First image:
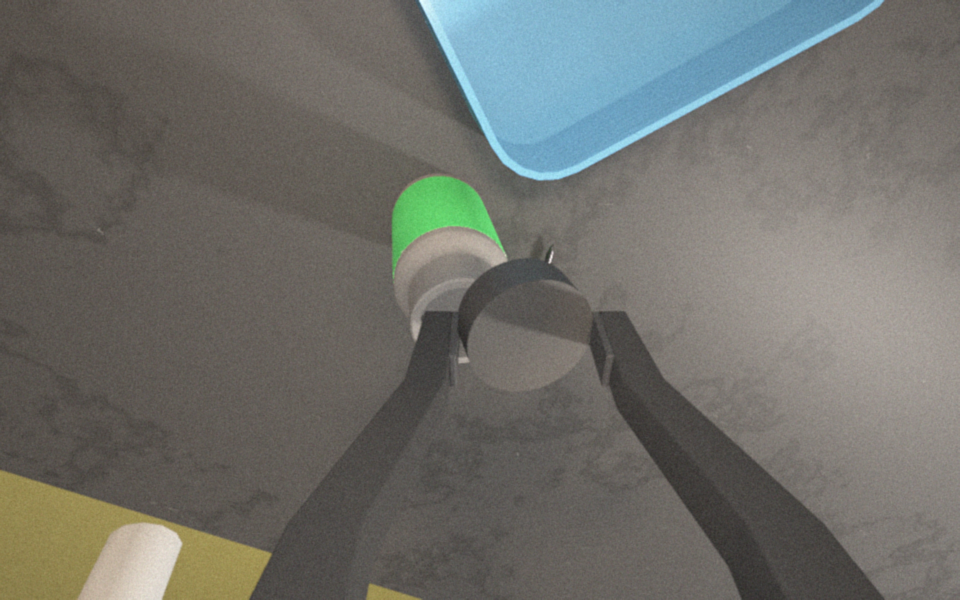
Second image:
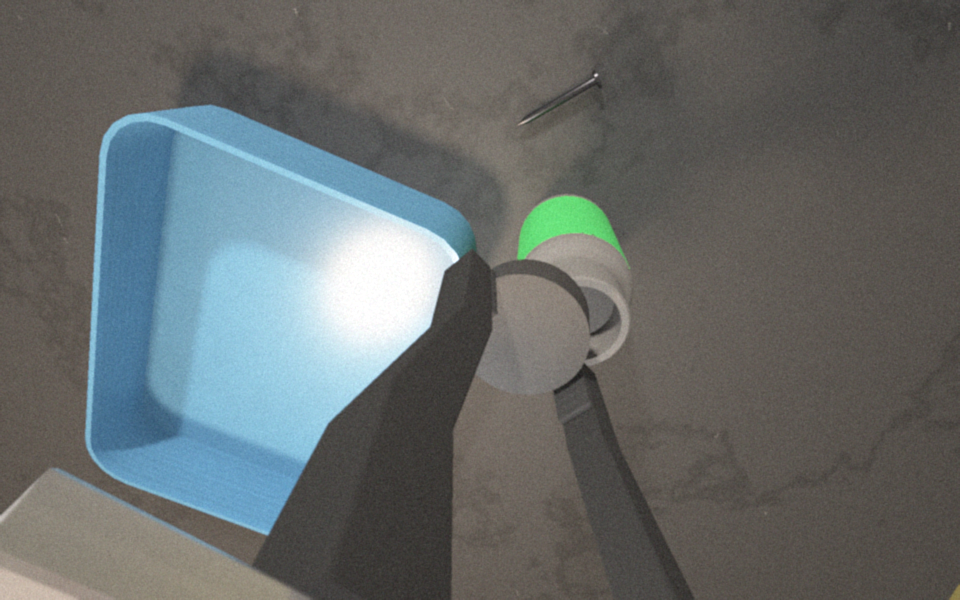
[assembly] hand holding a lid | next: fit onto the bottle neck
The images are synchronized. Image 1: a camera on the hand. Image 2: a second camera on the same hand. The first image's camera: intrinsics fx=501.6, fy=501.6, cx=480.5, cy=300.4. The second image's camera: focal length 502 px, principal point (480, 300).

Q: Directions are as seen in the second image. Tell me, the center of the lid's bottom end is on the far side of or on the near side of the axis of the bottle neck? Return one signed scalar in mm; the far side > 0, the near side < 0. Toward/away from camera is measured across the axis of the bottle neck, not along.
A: -7.7

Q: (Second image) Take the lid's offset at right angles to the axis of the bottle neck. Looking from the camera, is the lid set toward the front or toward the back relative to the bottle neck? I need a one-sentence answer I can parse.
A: It is set toward the front.

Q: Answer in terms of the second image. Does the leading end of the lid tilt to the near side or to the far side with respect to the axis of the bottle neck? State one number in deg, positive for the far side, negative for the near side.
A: 3.7

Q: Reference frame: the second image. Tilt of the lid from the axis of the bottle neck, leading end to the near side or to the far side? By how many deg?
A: far side, 3.7 deg
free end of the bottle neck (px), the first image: (462, 324)
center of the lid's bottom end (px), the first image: (516, 313)
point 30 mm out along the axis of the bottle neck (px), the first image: (476, 391)
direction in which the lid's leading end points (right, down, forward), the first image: [-0.25, -0.49, 0.84]
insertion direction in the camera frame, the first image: [-0.15, -0.52, 0.84]
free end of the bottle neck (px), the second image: (578, 324)
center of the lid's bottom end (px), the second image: (527, 317)
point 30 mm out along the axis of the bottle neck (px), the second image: (586, 381)
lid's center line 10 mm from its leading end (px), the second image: (523, 332)
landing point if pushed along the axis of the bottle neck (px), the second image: (527, 304)
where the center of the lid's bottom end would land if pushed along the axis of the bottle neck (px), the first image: (510, 298)
